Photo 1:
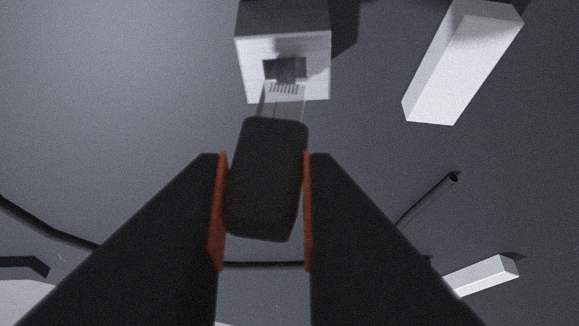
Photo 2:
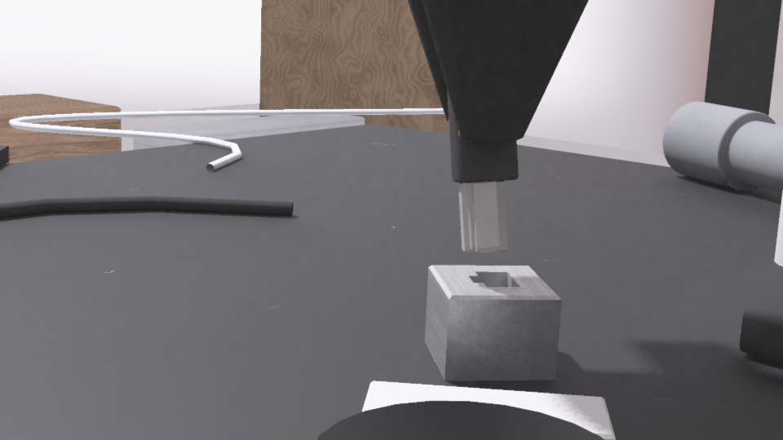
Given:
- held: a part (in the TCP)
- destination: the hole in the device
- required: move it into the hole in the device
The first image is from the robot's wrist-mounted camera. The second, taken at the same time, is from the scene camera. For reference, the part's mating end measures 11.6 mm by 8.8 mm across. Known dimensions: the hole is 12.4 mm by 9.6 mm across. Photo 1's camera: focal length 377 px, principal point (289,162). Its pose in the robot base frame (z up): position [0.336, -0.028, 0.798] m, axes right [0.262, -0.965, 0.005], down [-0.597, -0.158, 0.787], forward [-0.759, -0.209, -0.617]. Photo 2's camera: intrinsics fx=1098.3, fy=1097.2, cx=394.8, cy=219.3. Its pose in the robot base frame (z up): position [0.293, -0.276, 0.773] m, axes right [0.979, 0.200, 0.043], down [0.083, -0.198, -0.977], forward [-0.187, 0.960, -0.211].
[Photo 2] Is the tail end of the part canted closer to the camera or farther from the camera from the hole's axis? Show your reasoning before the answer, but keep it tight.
Tip at (488,249)
20 mm back along its center line: (483,157)
If it were straight, that would be at (494,158)
The difference has a component of 1.9 px farther from the camera
At about 0.71 px/mm, that's 1.9 / 0.71 = 2.7 mm
Its tail end leans asin(2.7 / 20) = 8° that way, so its tip points closer to the camera
=> farther

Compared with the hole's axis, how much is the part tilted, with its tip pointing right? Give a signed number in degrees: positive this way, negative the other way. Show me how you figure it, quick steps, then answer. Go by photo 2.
Tip at (488,249)
20 mm back along its center line: (483,157)
If it were straight, that would be at (494,158)
The difference has a component of 10.9 px left
At about 4.69 px/mm, that's 10.9 / 4.69 = 2.3 mm
Its tail end leans asin(2.3 / 20) = 7° that way, so its tip points right
=> +7

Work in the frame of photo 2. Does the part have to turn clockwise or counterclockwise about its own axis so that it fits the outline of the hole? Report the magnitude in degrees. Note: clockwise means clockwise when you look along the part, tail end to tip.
4° counterclockwise

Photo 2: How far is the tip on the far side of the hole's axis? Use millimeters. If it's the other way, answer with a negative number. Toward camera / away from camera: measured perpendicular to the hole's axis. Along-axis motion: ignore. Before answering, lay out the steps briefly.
Photo 2: tip at (488,249), hole at (497,279)
Photo 1: tip at (285,90), hole at (284,68)
Let g be the gap along the axis, d the offset away from photo 2's camera, and s the offset to the right in photo 2
s ≈ -2.3 mm
In photo 2 it looks 6.3 mm out along the axis: 0.97 g + 0.26 d = 6.3
In photo 1 it looks 0.2 mm across the axis (right is positive): -0.99 d + 0.15 s = 0.2
Solving: g = 6.6 mm, d = -0.6 mm
=> -0.6
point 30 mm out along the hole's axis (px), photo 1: (284,149)
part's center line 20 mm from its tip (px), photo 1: (273,148)
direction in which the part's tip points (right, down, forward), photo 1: [0.15, -0.83, 0.53]
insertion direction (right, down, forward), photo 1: [0.00, -0.79, 0.62]
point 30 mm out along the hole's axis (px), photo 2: (506,143)
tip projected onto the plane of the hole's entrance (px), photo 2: (486,279)
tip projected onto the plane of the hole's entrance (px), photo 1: (285,75)

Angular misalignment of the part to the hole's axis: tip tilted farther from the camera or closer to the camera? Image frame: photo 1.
closer

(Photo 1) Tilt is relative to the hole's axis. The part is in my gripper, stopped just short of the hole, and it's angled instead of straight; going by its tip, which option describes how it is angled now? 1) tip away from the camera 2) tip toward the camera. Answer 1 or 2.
2
